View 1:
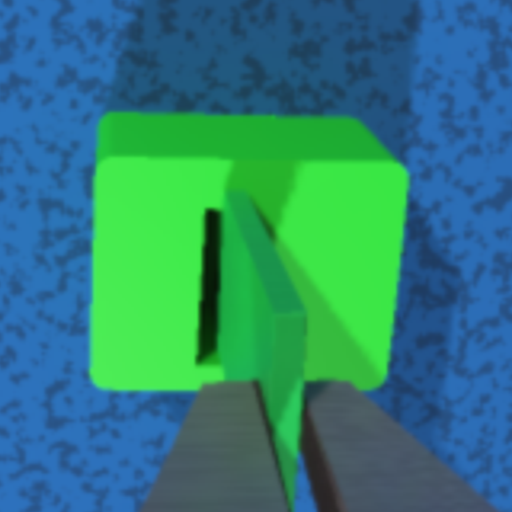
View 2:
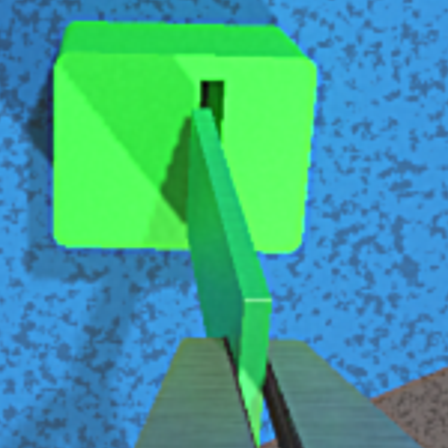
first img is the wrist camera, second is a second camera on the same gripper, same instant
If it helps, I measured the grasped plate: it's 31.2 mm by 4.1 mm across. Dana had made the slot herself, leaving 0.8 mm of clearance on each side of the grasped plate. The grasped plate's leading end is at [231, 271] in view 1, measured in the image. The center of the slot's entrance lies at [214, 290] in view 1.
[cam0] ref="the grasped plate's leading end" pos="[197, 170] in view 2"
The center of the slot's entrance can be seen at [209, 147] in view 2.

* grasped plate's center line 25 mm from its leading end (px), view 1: [244, 311]
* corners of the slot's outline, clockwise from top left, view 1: [204, 208], [234, 209], [224, 366], [195, 366]
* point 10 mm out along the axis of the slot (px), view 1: [219, 310]
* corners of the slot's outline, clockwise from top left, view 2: [200, 79], [225, 79], [217, 213], [193, 212]
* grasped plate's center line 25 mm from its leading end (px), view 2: [210, 225]
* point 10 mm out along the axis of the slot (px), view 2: [214, 162]
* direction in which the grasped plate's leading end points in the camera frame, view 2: [0.00, -0.35, 0.94]
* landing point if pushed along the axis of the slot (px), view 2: [196, 166]
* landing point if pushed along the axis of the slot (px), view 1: [230, 266]
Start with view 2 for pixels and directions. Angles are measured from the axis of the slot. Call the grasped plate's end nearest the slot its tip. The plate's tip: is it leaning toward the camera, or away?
toward
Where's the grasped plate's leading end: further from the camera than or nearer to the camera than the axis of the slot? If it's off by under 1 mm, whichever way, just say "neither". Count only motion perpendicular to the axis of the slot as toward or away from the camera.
further
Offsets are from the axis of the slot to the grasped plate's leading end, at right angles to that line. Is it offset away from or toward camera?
Away
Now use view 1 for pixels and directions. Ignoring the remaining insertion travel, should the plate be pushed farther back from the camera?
Yes.
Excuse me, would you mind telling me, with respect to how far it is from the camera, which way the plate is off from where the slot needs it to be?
Too near the camera
